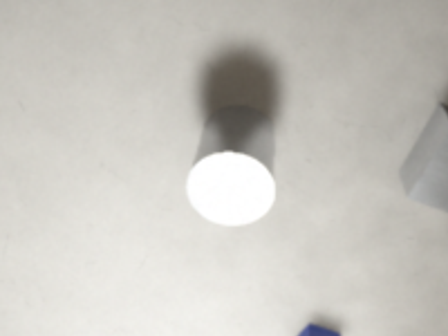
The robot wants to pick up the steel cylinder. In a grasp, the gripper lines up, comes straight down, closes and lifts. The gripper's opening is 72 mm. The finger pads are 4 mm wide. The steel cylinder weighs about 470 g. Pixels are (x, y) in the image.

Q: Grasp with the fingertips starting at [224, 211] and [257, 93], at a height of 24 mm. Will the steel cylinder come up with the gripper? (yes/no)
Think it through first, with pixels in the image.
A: Way in: clear.
The fingers overlap it by 25 mm from their tips.
Width at the pads: 39 mm
Once gripped, the pads press on it head-on.
Weight: about 470 g
Center of mass: [234, 161], 2 mm horizontally from the middle of where it's gripped
The pads can hold that.
Answer: yes
